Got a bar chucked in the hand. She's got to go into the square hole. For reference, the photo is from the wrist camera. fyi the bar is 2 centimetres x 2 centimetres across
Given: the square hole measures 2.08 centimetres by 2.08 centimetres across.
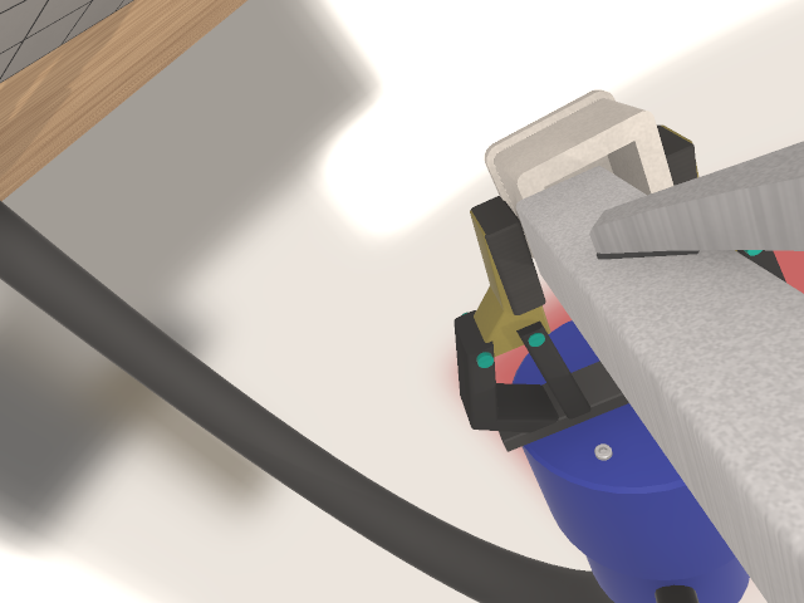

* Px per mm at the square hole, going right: 4.4

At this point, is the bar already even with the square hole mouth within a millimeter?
Yes
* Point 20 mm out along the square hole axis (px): (646, 236)
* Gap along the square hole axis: 0.8 mm
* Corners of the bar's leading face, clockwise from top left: (514, 203), (602, 163), (625, 243), (542, 279)

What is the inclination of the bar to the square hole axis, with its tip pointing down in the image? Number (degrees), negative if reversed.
0
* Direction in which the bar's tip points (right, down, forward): [-0.06, -0.45, 0.89]
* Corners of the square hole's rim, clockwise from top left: (543, 187), (634, 140), (660, 223), (575, 265)

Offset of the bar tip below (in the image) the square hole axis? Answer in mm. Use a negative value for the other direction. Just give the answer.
3.7

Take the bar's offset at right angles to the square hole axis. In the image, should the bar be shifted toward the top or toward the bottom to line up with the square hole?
Toward the top
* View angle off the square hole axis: 30°
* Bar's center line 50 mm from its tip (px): (687, 339)

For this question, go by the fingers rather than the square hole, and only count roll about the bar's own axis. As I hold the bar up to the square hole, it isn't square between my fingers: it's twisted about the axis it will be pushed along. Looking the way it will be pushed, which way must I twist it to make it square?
Counterclockwise

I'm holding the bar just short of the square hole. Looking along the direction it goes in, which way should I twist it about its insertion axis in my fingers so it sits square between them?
Counterclockwise

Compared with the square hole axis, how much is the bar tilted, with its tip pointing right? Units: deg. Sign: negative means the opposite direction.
1
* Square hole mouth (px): (603, 205)
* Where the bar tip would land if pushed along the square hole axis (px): (569, 222)
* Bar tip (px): (571, 223)

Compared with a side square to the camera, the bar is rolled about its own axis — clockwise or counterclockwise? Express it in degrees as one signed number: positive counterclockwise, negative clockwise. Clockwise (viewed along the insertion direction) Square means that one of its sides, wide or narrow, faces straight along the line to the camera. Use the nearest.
-23
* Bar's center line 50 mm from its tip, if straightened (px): (696, 337)

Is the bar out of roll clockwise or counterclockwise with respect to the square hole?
Clockwise

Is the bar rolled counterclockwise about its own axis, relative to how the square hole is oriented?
No
